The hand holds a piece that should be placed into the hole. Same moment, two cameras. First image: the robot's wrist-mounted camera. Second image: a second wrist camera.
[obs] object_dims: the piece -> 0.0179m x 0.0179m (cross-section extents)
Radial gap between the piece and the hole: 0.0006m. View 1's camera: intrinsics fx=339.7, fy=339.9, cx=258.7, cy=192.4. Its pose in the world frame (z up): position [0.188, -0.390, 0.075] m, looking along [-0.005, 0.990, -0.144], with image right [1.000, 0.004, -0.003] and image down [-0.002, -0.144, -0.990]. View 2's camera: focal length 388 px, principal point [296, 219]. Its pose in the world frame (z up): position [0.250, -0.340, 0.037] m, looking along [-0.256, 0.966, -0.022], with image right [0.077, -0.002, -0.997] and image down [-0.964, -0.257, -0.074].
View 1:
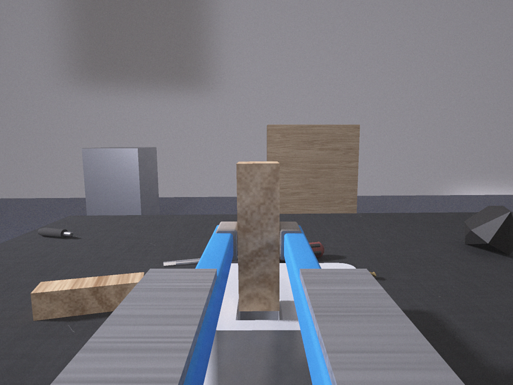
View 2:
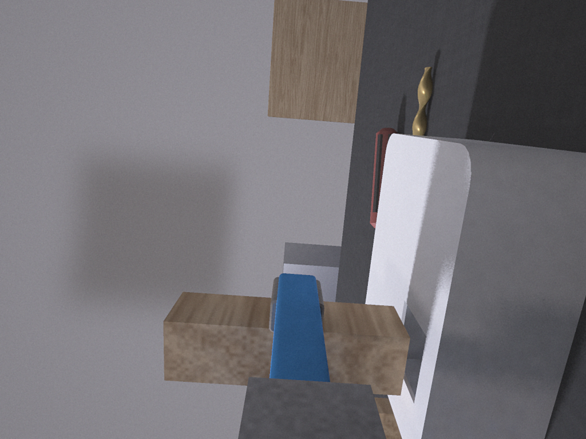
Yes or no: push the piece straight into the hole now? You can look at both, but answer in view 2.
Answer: Yes. It's lined up and straight, so slide it straight in.

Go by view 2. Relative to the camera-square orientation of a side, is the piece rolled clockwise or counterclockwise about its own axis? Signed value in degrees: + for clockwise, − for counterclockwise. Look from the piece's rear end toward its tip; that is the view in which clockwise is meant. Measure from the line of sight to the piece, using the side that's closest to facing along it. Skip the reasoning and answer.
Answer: +32.0
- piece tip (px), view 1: [259, 301]
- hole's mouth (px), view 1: [259, 308]
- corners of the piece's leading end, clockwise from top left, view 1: [241, 293], [277, 293], [279, 310], [238, 311]
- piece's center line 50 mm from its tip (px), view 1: [258, 195]
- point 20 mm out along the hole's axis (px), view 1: [259, 267]
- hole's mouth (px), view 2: [408, 348]
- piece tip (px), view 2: [397, 348]
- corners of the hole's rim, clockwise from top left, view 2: [404, 303], [424, 337], [413, 399], [396, 357]
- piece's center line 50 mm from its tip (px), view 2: [225, 336]
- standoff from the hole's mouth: 3.5 mm
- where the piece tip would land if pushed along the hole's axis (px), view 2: [409, 349]
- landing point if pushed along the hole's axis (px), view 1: [259, 308]
